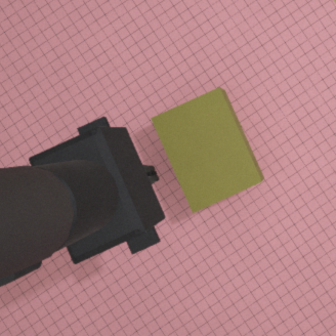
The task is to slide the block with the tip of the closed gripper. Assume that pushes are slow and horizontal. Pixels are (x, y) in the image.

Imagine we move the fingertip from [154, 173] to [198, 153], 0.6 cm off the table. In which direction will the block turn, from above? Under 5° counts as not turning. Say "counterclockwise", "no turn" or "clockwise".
no turn
